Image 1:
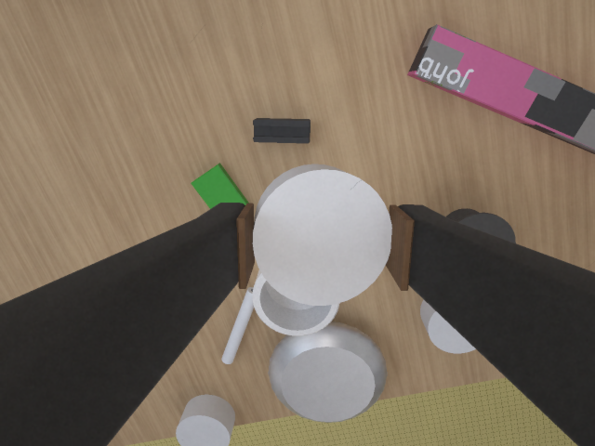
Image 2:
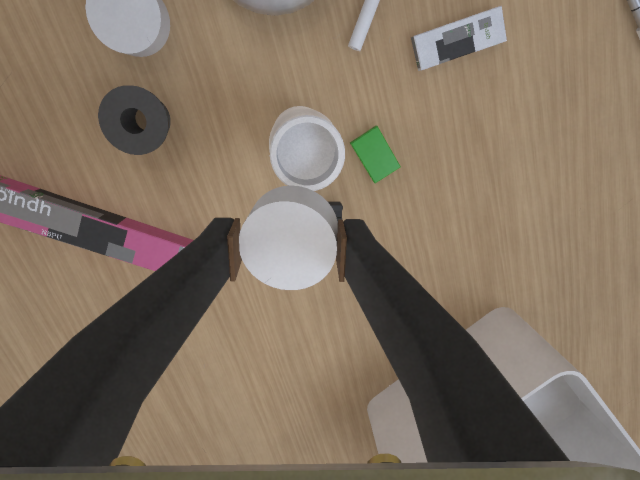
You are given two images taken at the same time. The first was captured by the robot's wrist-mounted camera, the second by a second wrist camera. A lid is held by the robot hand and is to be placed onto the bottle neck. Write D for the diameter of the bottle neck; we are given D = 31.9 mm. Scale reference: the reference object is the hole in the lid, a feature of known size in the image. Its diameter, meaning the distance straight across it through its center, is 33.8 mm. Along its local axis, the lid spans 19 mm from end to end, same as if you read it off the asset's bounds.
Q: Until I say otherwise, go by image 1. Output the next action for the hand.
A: Tilt the lid's back end 8° left and 7° to the far side, pivoting on its leading end. Move the lid 4 mm left and 31 mm to the far side. Then push it straight on.
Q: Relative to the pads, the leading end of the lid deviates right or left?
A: left
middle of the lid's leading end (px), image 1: (314, 224)
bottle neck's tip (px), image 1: (295, 299)
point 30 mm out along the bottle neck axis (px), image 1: (290, 354)
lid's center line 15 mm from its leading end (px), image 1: (321, 236)
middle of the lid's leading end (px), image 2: (293, 228)
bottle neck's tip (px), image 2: (307, 154)
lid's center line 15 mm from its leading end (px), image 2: (288, 243)
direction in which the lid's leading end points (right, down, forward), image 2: [0.07, -0.43, 0.90]
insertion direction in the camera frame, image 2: [-0.08, -0.32, 0.94]
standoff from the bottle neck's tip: 4 mm
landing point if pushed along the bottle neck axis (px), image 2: (293, 225)
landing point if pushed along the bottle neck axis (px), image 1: (314, 219)
